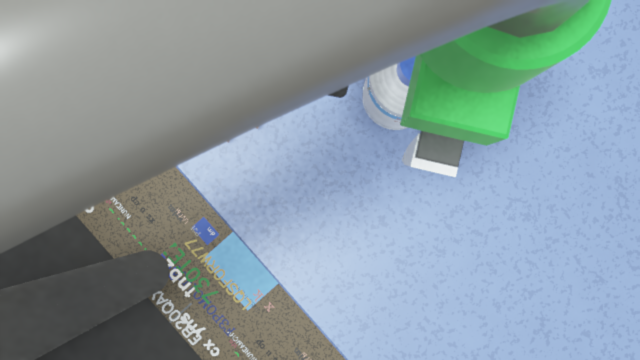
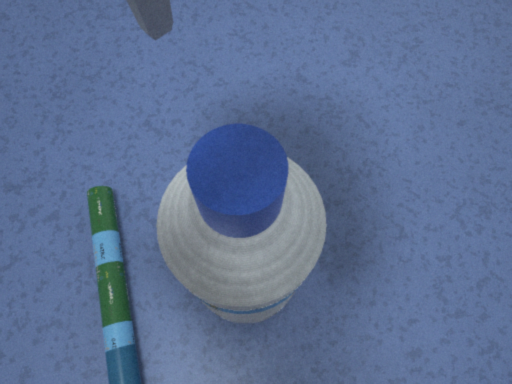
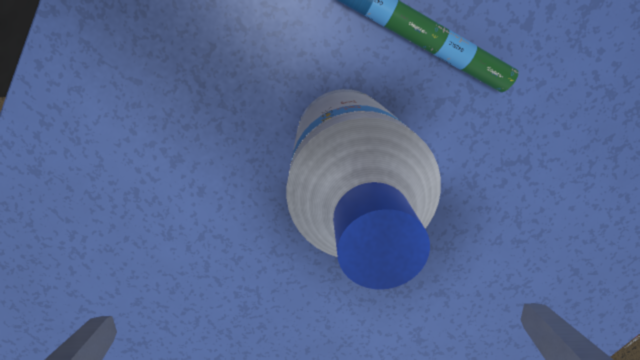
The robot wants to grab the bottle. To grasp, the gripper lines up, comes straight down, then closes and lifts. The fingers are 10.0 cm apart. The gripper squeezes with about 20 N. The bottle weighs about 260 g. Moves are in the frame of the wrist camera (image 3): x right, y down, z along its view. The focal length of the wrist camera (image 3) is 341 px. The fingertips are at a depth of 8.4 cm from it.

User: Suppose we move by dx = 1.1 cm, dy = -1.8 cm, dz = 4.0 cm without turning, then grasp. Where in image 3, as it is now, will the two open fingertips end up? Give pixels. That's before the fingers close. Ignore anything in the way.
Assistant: [212, 227] and [488, 219]

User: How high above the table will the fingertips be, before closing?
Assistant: 12.2 cm

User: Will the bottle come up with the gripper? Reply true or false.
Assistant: true

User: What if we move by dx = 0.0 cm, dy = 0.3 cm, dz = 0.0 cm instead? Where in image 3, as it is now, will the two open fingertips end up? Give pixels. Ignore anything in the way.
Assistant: [114, 337] and [522, 324]
